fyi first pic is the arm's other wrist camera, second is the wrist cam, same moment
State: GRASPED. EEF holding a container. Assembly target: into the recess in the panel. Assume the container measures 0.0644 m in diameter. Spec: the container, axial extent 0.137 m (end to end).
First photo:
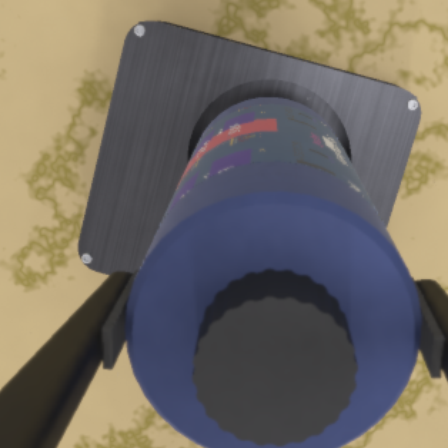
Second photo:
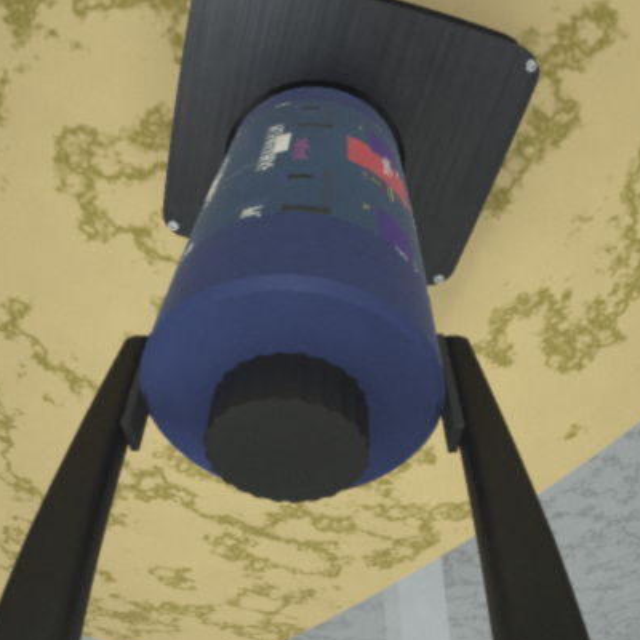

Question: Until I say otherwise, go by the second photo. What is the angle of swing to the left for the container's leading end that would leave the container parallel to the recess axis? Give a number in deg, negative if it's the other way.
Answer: 2

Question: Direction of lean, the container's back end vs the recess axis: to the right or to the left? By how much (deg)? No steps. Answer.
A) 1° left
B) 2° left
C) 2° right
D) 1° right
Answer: B

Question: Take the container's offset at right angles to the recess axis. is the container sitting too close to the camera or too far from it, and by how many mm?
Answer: too close to the camera, 2.8 mm

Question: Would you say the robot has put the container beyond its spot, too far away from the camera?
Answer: No

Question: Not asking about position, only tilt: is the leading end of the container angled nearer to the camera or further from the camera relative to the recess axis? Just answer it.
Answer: Further

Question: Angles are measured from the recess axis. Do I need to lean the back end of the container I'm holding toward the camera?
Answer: No.

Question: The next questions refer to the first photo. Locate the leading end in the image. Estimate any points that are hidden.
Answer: (268, 171)

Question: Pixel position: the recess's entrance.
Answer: (269, 161)

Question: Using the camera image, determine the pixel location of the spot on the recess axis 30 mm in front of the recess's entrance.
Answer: (267, 179)

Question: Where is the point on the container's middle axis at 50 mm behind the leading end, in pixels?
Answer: (270, 213)

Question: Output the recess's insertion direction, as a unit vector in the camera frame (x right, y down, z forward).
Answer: [0.01, -0.15, 0.99]

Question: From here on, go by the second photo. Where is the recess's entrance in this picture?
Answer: (314, 165)

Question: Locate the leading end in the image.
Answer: (314, 166)

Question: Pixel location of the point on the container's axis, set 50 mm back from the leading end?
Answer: (307, 229)

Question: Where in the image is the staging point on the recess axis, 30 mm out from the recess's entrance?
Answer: (313, 201)

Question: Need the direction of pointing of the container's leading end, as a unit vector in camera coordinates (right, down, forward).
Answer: [0.03, -0.64, 0.76]

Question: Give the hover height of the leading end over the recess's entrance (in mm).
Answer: 6.7 mm

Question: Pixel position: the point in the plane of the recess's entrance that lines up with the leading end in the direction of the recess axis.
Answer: (314, 159)

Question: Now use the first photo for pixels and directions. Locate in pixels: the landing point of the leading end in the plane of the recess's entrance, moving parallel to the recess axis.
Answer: (269, 167)
